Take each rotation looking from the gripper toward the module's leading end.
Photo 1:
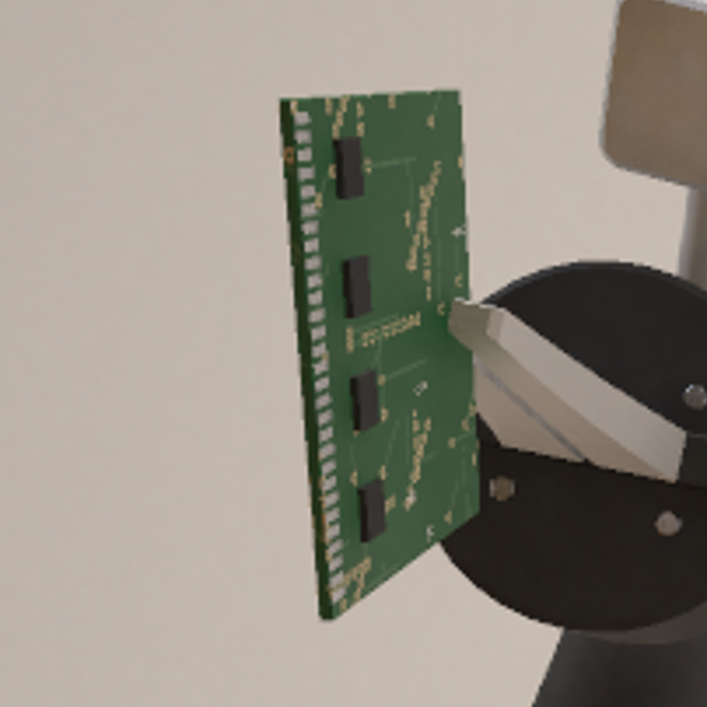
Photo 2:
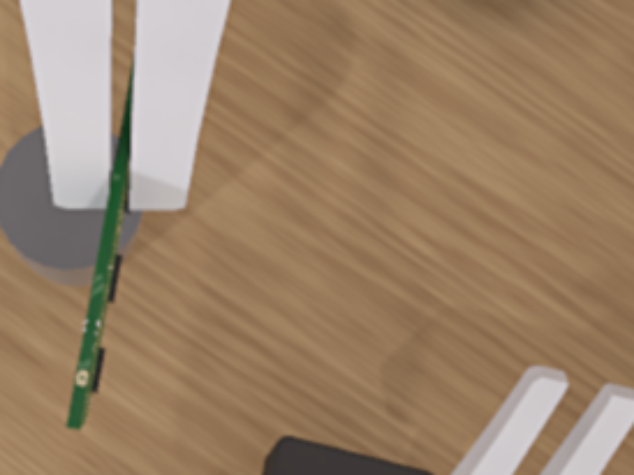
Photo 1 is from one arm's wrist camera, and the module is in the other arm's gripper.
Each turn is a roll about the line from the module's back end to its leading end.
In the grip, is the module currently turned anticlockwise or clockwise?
clockwise
